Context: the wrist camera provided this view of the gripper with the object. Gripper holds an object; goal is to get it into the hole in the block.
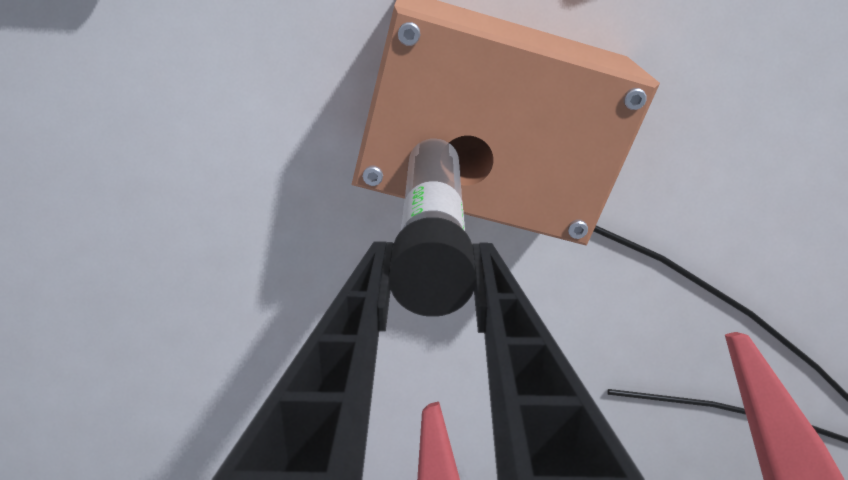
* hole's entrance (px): [466, 160]
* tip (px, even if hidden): [433, 161]
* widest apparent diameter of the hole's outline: 53 px
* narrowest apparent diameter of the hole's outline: 49 px
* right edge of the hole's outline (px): [493, 159]
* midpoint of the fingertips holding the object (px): [432, 253]
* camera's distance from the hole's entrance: 18.4 cm
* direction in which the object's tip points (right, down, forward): [0.02, -0.47, 0.88]
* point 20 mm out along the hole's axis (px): [470, 188]

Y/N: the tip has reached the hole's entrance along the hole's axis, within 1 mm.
yes
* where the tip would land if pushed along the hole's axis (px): [433, 160]
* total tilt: 0 degrees
